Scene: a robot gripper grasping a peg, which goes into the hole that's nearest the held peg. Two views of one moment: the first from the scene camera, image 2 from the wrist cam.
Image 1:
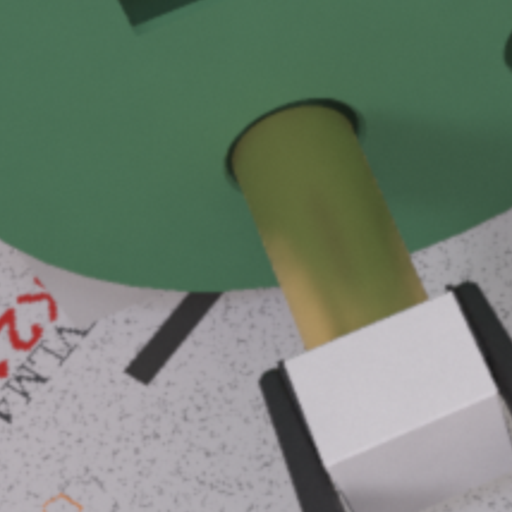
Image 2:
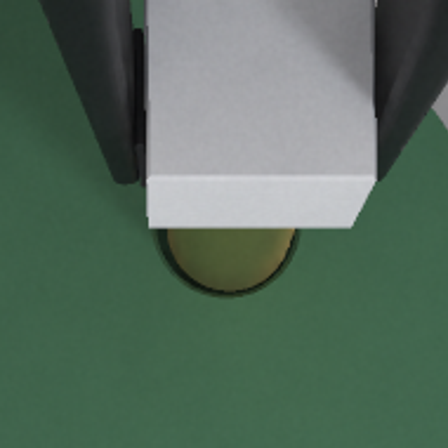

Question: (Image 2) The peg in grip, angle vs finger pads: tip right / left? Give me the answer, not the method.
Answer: left

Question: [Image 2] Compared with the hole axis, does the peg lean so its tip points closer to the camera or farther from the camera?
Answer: farther

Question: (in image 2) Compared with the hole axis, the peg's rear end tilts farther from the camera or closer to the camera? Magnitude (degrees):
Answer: 2° closer

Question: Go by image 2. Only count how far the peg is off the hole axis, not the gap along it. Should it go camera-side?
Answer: No.

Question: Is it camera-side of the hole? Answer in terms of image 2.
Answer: Yes.

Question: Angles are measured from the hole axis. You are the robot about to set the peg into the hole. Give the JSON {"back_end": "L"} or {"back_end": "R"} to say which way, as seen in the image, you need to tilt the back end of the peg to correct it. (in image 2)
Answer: {"back_end": "L"}
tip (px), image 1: (293, 149)
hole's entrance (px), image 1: (296, 149)
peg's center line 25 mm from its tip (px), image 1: (334, 244)
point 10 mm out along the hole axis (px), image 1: (313, 186)
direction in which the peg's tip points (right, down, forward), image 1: [-0.42, -0.76, 0.48]
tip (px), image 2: (228, 228)
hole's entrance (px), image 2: (226, 223)
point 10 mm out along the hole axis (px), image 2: (227, 205)
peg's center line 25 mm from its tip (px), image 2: (236, 187)
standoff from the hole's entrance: 0.7 mm
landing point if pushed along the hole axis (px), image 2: (228, 229)
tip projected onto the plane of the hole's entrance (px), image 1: (292, 146)

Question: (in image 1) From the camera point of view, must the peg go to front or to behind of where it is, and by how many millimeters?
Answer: To behind, 1.3 mm

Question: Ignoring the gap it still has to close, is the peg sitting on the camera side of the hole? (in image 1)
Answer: Yes
